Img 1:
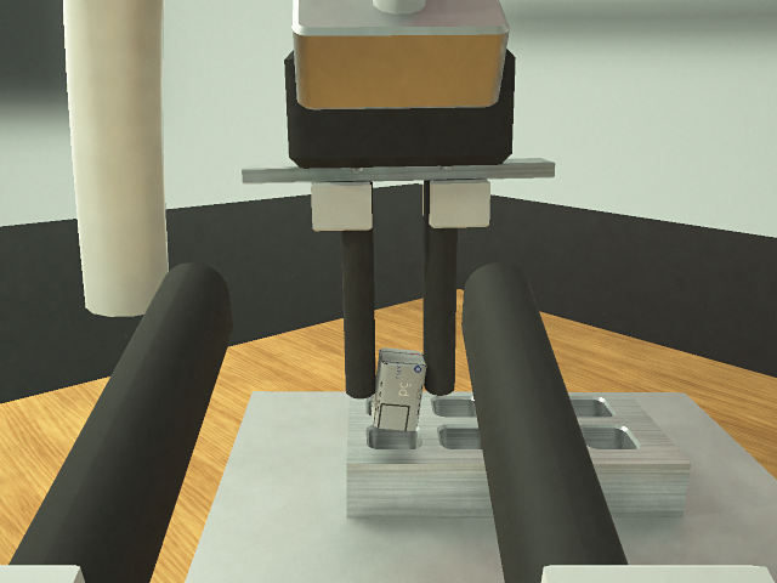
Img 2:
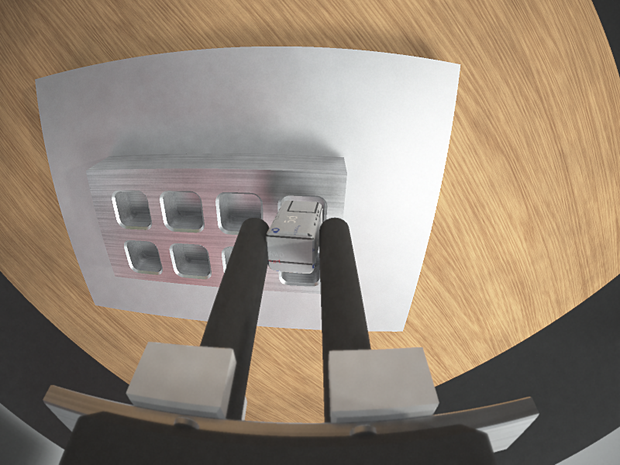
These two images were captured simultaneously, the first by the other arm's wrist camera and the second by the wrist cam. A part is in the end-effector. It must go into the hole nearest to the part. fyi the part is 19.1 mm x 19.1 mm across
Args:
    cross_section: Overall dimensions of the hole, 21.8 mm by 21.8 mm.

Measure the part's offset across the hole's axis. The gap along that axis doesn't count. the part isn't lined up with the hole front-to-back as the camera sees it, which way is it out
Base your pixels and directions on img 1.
forward, toward the camera
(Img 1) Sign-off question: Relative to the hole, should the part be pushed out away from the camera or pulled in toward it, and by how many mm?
Out away from the camera, 4 mm
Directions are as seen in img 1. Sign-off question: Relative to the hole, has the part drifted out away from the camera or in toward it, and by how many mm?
In toward the camera, 4 mm
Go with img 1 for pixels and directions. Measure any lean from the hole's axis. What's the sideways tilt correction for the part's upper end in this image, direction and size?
Left, 6.3°
